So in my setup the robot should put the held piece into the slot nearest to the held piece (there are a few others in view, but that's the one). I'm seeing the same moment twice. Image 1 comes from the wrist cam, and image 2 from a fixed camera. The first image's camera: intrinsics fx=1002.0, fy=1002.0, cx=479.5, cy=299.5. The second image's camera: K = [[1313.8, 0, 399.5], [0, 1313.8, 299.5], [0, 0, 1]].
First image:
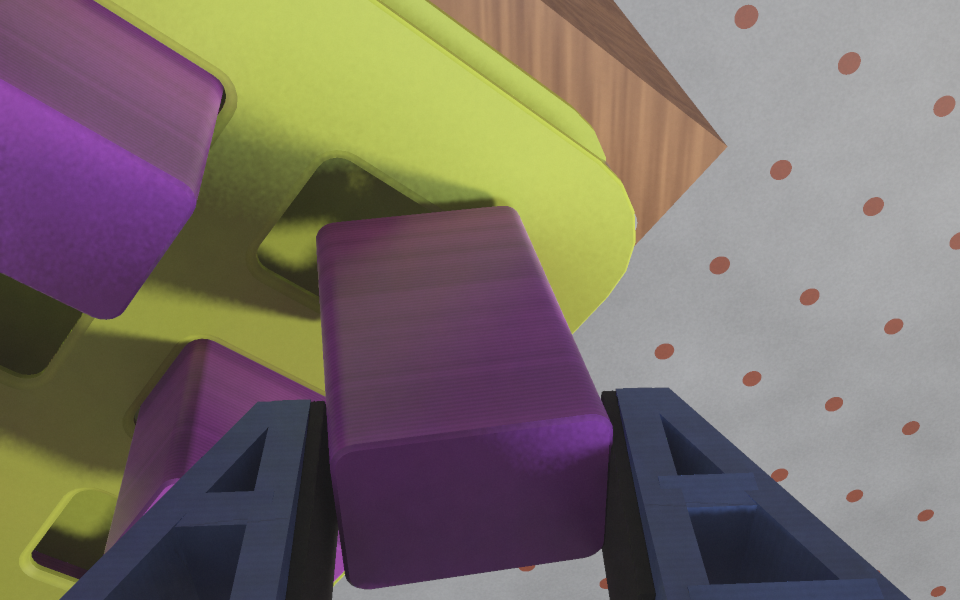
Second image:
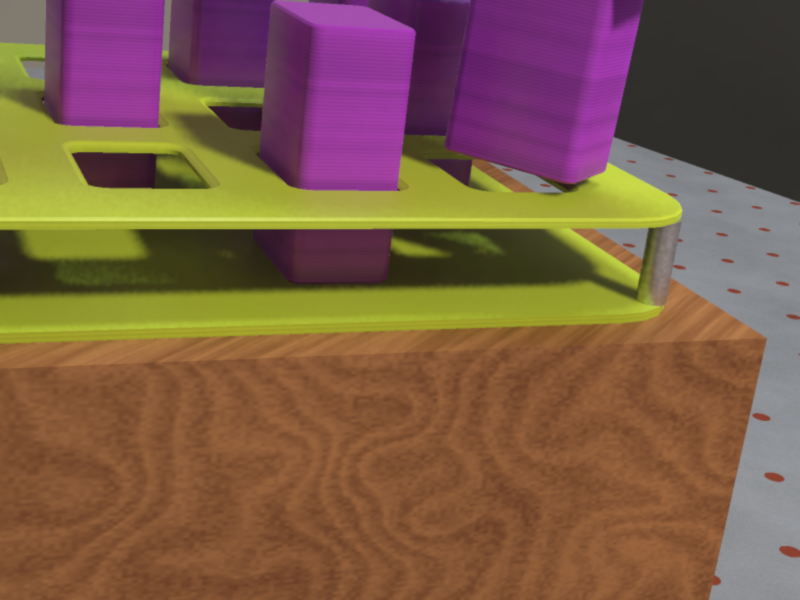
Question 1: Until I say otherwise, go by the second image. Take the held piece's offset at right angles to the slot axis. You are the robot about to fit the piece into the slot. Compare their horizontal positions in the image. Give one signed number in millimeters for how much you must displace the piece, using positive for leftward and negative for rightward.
+4.5 mm
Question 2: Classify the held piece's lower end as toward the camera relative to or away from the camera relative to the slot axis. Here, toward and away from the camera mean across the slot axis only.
toward
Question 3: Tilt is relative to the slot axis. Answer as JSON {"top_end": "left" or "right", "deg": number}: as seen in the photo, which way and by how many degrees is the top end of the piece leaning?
{"top_end": "right", "deg": 3}
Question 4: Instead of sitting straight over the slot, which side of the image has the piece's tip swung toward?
Left
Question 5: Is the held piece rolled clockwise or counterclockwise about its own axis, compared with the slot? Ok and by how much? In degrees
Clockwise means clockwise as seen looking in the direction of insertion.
counterclockwise, 40 degrees
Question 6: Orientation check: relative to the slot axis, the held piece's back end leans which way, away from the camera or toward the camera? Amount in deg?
0 degrees
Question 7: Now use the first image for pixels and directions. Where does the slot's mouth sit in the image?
(376, 261)
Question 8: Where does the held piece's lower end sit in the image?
(422, 275)
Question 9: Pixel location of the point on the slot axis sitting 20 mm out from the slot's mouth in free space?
(383, 360)
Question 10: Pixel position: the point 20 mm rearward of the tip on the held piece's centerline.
(445, 373)
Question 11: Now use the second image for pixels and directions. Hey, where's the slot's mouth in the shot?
(495, 169)
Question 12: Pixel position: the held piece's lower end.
(524, 160)
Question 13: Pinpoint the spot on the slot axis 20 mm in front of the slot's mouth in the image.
(512, 50)
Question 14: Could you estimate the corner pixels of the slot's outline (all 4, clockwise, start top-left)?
(420, 150), (511, 152), (576, 190), (478, 189)
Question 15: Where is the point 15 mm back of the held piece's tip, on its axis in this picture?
(542, 70)
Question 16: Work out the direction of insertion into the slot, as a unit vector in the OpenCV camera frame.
[-0.11, 0.94, 0.33]
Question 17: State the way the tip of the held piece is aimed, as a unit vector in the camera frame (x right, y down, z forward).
[-0.16, 0.93, 0.33]
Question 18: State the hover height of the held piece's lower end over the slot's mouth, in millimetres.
2.9 mm
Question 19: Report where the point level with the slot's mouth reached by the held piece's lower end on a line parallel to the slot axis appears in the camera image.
(522, 177)
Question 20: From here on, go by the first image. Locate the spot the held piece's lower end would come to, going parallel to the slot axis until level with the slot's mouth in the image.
(420, 262)
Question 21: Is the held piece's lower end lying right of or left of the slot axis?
right
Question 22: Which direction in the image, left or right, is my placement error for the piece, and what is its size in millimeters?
Right, 5.2 mm
